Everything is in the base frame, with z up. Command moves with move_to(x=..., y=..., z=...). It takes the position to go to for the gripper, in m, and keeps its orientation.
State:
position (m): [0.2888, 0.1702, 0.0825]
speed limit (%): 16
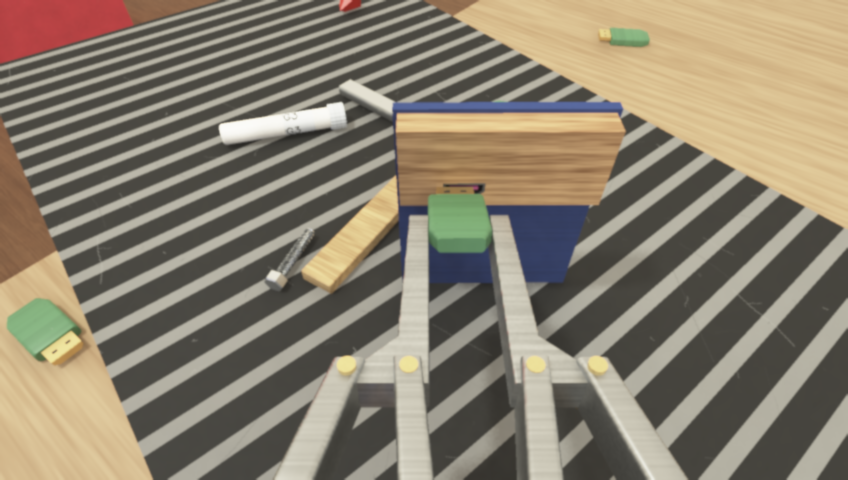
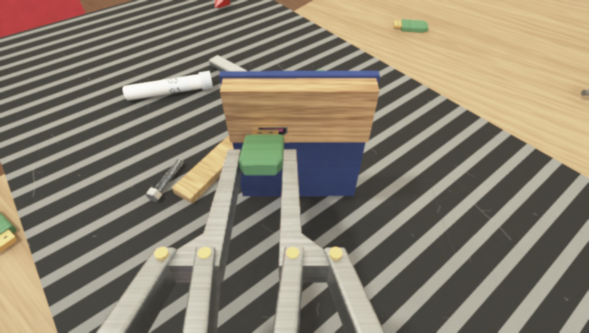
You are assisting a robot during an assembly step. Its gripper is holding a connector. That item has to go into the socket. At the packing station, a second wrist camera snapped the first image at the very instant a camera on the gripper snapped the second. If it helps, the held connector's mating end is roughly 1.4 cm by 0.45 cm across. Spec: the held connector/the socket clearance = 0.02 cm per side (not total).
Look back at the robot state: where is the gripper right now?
[0.2888, 0.1702, 0.0825]

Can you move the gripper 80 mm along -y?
move_to(x=0.2888, y=0.0902, z=0.0825)
